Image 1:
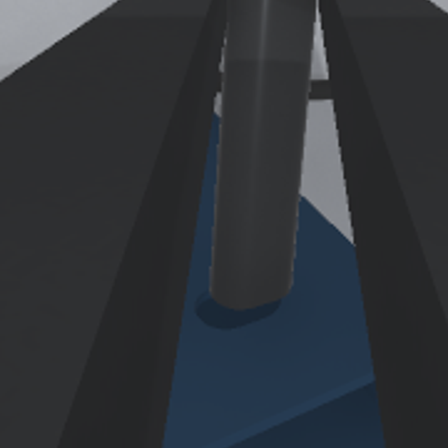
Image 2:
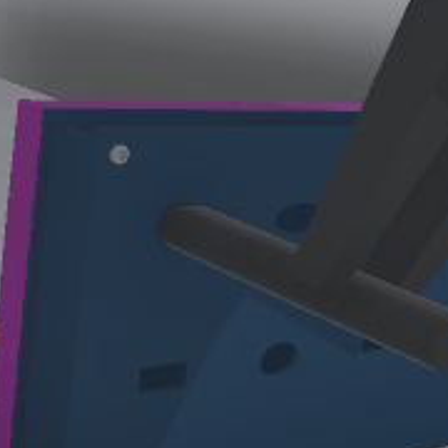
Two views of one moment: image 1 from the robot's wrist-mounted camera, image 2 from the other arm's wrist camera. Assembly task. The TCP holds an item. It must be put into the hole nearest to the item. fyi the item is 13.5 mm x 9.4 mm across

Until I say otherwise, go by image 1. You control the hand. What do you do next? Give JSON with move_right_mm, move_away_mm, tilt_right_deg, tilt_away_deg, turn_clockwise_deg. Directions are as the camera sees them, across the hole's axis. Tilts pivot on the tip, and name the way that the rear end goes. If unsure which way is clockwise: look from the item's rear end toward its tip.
{"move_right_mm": -1.9, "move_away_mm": -0.2, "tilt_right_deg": -2, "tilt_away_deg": -1, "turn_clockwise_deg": 0}
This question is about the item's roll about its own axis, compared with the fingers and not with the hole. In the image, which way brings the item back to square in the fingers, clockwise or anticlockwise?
clockwise
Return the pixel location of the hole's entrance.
(238, 302)
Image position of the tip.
(250, 285)
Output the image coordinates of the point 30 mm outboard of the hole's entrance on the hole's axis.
(242, 133)
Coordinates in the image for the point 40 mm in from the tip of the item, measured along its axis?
(268, 50)
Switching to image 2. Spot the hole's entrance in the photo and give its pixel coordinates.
(182, 225)
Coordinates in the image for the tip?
(185, 226)
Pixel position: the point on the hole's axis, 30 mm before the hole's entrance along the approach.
(275, 263)
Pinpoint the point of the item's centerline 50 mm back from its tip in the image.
(343, 295)
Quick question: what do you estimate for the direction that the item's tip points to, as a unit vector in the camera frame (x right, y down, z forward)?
[-0.61, -0.27, 0.75]
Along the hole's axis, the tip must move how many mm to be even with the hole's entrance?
3.0 mm
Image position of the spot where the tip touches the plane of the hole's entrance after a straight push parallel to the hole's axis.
(176, 222)
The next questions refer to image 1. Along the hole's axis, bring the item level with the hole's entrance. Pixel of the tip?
(250, 301)
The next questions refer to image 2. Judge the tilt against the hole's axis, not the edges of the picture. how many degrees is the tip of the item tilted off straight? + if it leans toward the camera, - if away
-2°
